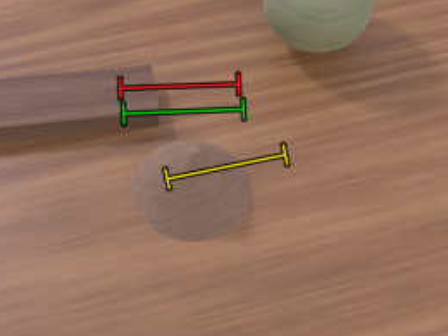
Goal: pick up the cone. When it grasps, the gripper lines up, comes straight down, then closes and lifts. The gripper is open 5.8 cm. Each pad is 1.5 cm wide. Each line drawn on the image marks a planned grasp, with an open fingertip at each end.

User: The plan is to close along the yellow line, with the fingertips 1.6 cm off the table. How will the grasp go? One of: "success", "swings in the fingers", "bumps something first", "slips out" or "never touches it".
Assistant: bumps something first
